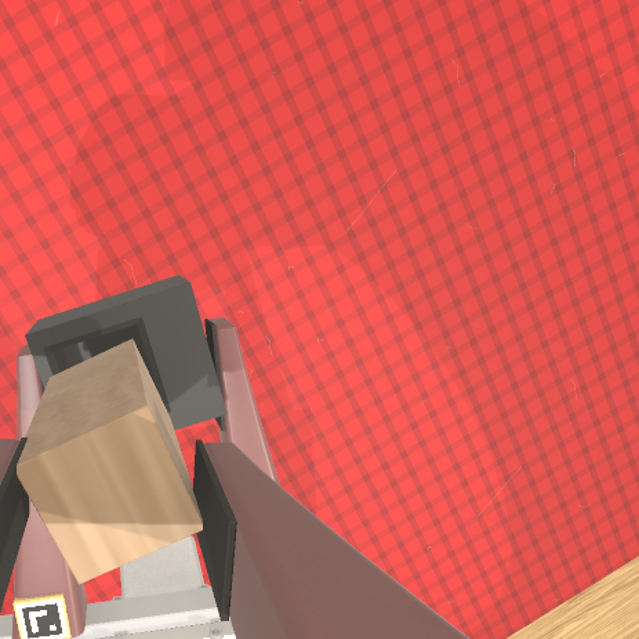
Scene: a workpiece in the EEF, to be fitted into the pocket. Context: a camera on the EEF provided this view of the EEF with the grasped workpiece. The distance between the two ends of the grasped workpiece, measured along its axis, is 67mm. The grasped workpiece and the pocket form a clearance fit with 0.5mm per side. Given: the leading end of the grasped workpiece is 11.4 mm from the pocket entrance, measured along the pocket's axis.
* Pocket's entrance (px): (108, 380)
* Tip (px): (111, 397)
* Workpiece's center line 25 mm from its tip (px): (111, 425)
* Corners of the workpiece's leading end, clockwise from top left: (50, 377), (132, 338), (170, 417), (90, 454)
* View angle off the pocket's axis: 13 degrees
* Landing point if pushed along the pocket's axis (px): (111, 387)
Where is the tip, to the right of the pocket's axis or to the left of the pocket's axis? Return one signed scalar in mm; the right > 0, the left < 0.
0.8
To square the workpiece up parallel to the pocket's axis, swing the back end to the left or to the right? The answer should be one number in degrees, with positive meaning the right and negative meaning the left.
0
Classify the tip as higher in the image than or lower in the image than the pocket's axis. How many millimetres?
2.2 mm lower
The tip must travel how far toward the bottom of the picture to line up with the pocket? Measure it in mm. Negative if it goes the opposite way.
-2.2
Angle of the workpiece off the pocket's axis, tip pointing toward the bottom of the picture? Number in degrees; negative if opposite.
0
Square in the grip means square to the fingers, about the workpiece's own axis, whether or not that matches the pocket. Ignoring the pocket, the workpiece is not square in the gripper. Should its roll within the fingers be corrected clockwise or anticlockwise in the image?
Clockwise
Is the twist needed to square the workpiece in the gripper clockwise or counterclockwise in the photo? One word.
clockwise
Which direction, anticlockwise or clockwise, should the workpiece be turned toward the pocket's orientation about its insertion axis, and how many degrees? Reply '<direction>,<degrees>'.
clockwise,8
